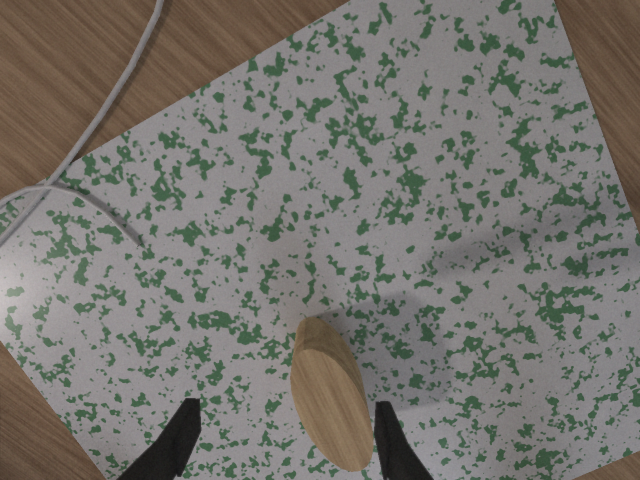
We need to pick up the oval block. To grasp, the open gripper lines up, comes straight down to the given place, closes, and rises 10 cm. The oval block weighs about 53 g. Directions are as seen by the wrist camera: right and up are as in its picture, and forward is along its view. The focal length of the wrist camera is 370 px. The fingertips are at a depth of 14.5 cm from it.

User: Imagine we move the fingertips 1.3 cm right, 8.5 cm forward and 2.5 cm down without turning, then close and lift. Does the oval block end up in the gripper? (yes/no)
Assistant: yes

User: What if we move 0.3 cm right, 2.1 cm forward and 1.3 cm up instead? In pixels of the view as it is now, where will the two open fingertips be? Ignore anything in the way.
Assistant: (221, 362) and (373, 365)

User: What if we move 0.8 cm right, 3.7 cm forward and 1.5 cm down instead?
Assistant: (242, 409) and (380, 412)

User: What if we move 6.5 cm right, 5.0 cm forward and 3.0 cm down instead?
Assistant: (355, 426) and (484, 428)

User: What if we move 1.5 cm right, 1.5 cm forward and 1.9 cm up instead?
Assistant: (247, 353) and (404, 356)

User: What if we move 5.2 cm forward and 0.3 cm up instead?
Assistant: (232, 362) and (360, 365)

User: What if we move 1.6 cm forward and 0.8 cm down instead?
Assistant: (212, 416) and (369, 418)

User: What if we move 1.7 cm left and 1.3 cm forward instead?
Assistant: (169, 400) and (329, 402)

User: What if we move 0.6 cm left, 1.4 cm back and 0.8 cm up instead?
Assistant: (171, 410) and (363, 413)
